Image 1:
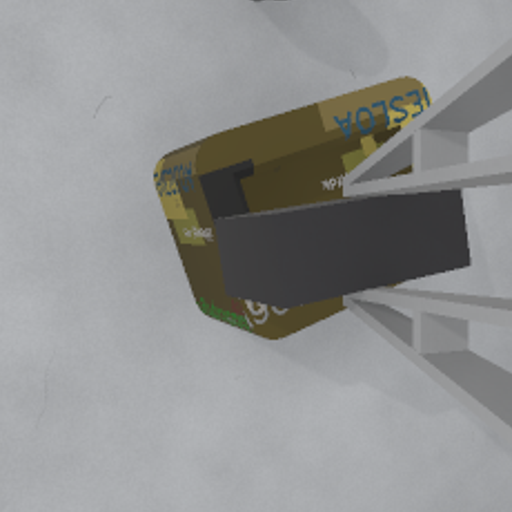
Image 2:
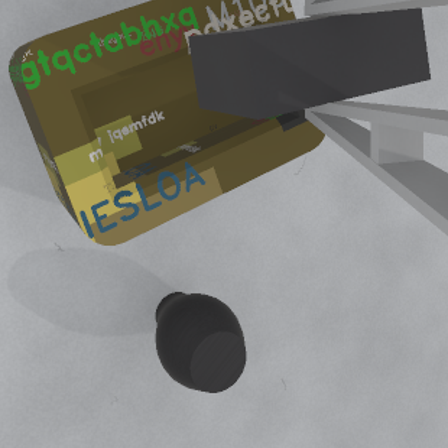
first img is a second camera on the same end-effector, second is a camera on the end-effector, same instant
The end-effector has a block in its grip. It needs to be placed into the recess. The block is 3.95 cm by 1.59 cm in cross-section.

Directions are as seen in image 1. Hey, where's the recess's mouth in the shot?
(342, 195)

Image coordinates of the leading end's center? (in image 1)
(305, 241)

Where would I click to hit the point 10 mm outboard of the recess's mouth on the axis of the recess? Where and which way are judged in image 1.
(363, 193)

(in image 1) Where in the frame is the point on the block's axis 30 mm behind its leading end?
(376, 242)

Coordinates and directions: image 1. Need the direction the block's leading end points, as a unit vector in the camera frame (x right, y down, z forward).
[-0.44, 0.00, 0.90]

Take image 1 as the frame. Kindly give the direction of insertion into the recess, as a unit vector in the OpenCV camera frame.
[-0.44, -0.02, 0.90]

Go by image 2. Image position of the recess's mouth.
(194, 104)

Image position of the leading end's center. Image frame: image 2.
(273, 57)

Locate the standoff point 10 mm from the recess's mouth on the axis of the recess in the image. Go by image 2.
(209, 106)

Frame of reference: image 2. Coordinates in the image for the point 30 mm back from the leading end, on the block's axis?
(343, 57)

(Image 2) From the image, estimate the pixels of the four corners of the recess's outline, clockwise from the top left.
(82, 95), (262, 27), (290, 112), (118, 190)

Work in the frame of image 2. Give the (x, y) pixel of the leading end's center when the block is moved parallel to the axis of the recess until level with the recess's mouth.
(253, 58)

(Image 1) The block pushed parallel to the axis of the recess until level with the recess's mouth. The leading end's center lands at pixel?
(284, 240)

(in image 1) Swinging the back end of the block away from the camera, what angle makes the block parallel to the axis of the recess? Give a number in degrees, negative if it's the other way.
0

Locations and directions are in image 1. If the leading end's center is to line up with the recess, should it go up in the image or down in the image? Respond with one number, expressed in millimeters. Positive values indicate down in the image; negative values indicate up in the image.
-10.3

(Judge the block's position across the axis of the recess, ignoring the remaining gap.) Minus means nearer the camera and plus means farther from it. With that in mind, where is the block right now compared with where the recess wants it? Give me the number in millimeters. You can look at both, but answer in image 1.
-15.9 mm

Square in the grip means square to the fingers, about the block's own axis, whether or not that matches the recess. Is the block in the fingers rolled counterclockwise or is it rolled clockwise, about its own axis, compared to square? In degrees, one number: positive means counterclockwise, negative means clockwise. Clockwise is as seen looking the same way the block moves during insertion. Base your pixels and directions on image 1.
10

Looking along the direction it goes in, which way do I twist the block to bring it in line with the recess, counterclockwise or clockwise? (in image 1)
Twist it 10° counterclockwise.
